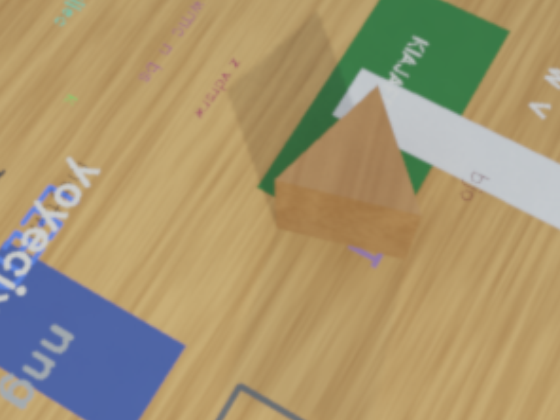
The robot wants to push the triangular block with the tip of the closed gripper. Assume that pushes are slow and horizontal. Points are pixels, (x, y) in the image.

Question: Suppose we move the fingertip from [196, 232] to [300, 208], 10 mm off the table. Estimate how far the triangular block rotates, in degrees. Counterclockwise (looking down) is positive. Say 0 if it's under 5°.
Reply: 0
